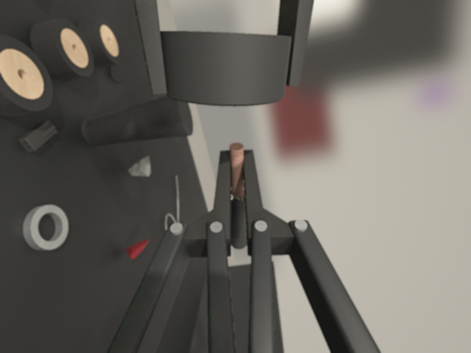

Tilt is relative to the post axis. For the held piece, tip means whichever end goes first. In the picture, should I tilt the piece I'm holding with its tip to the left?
No
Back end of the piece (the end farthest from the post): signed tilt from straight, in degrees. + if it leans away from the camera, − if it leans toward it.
11.9°
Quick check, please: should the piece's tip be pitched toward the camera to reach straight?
No
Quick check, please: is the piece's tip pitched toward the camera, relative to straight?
Yes
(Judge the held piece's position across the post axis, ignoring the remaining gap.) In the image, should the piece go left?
No
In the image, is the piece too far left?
Yes
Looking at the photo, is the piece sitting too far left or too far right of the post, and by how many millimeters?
Too far left, 4.3 mm
